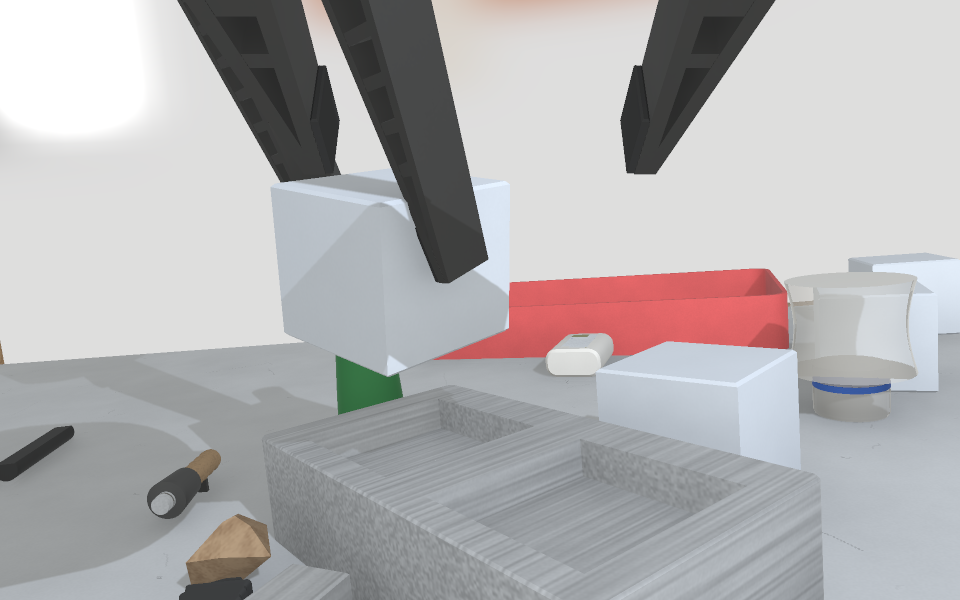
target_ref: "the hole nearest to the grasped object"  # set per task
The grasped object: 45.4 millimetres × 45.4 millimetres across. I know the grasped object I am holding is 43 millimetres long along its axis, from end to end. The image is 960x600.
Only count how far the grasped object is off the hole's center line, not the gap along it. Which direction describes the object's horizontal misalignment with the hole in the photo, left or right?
Left

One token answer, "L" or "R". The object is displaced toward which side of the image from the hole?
L

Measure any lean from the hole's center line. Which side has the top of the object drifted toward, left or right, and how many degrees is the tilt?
Right, 3°

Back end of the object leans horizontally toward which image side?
Right

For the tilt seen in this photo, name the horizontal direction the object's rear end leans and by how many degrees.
Right, 3°

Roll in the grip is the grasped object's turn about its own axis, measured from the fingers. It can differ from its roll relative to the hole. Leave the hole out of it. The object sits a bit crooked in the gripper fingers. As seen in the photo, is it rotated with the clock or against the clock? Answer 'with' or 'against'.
against

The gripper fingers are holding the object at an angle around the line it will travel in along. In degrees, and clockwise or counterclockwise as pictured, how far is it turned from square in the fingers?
9 degrees, counterclockwise

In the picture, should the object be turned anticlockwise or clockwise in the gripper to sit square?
clockwise

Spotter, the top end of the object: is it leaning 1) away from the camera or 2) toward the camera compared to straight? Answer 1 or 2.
2

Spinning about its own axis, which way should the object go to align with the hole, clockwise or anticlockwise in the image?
It should go clockwise.
